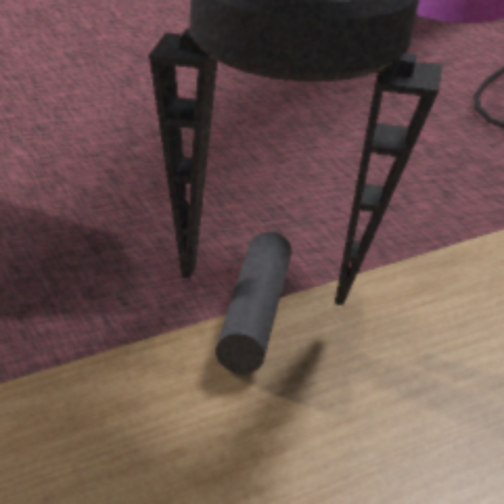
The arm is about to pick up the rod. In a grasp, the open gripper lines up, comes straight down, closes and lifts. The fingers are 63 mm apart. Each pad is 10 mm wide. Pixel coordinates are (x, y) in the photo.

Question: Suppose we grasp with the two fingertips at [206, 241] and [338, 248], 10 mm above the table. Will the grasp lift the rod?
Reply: No.
